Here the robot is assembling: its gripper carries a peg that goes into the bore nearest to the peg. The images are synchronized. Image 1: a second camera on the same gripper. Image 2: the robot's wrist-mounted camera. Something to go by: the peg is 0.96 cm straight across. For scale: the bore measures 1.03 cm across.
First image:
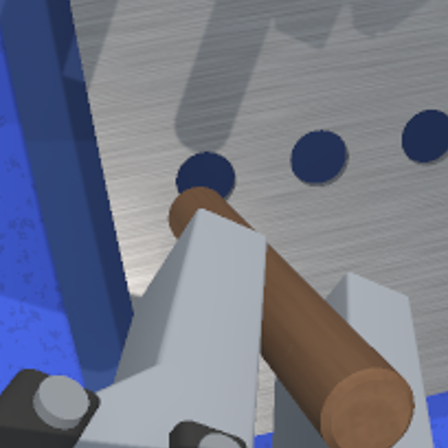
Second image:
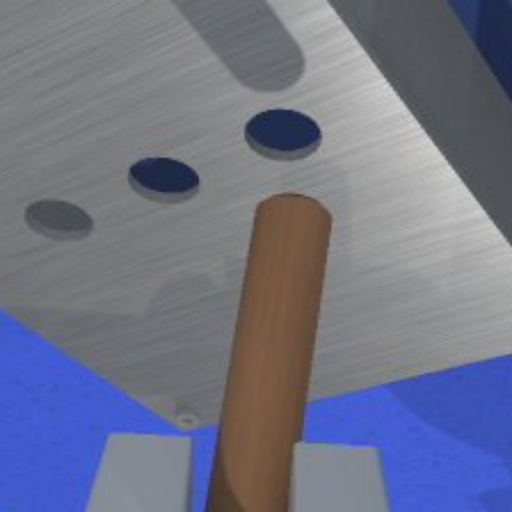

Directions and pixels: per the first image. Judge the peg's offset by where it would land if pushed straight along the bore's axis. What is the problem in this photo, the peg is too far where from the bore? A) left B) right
A

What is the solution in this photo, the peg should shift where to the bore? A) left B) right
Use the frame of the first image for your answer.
B

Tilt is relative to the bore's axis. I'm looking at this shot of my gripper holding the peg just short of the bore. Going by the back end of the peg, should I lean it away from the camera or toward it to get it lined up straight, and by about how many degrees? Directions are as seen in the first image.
Away from the camera, 2.5°

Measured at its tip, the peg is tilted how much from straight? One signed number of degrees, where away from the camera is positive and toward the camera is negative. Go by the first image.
+2.5°

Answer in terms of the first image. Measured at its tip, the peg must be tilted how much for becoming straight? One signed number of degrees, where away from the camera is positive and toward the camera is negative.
-2.5°

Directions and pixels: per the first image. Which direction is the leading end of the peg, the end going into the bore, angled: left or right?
left
